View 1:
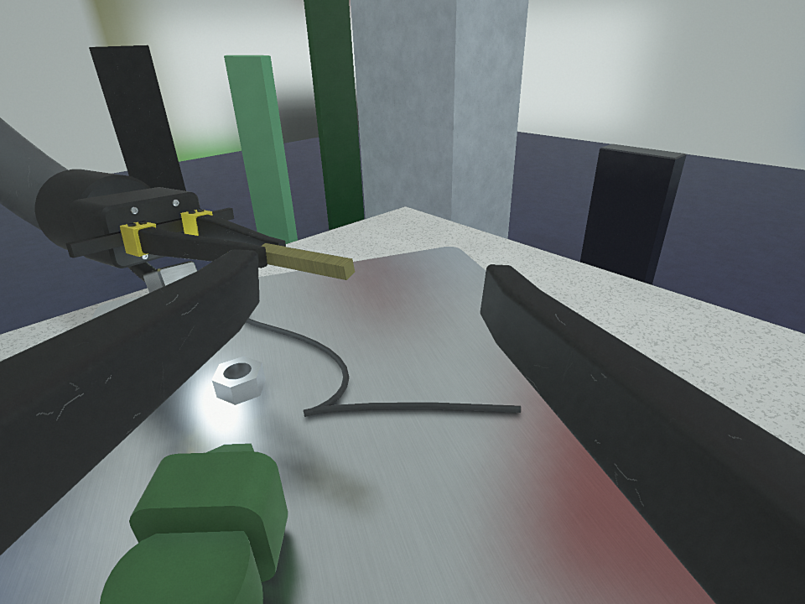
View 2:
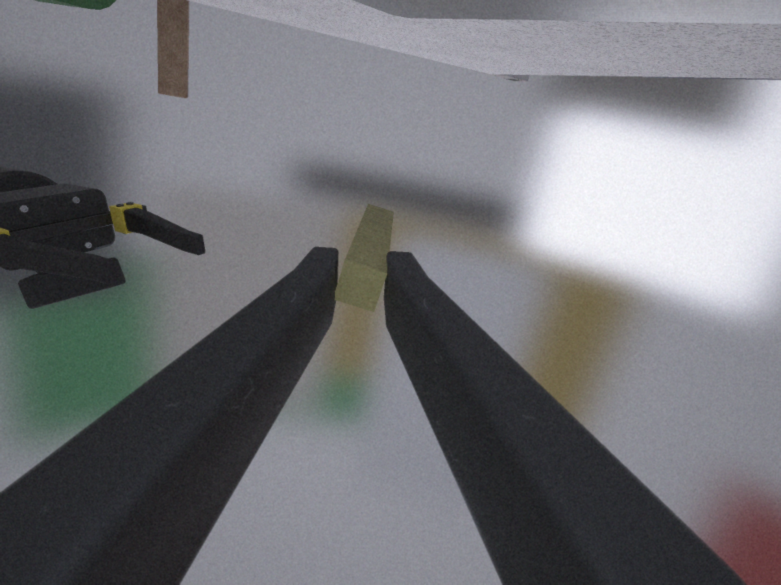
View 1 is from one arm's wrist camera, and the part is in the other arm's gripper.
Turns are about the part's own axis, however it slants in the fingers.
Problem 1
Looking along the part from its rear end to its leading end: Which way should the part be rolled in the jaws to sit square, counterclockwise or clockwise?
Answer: Counterclockwise

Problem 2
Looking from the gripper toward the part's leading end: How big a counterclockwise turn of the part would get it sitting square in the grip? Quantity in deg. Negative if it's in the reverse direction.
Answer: 14

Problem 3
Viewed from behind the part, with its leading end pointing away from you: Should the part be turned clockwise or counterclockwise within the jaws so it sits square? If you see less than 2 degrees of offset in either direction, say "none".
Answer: Counterclockwise

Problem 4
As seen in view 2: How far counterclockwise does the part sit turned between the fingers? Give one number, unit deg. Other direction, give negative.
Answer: -14
